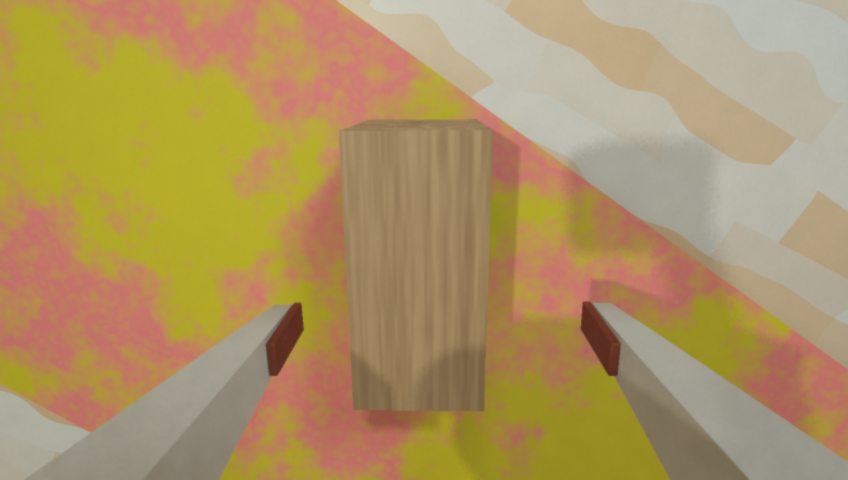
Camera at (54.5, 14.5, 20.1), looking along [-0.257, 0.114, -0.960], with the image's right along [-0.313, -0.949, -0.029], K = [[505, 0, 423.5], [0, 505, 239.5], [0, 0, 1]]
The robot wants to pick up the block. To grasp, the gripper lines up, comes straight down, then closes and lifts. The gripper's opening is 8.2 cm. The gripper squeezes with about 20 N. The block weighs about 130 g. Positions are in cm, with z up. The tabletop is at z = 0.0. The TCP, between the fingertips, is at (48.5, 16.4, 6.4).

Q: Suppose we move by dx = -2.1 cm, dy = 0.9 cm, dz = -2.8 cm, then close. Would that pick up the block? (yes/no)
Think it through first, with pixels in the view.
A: Open fingertips: (320, 340) and (547, 340)
Their height above the table: 3.5 cm
Way in: clear.
The fingers overlap it by 2.5 cm from their tips.
Width at the pads: 4.2 cm
Once gripped, the pads press on it head-on.
Weight: about 130 g
Center of mass: (420, 251), 3.2 cm horizontally from the middle of where it's gripped
The pads can hold that.
Answer: yes

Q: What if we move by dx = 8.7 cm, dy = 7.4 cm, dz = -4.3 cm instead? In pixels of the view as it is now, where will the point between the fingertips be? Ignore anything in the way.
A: (164, 103)

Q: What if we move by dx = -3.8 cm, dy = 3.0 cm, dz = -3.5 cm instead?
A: (395, 383)

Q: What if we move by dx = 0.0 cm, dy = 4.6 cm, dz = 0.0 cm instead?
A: (297, 357)

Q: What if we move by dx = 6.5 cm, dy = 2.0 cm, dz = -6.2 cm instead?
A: (339, 114)
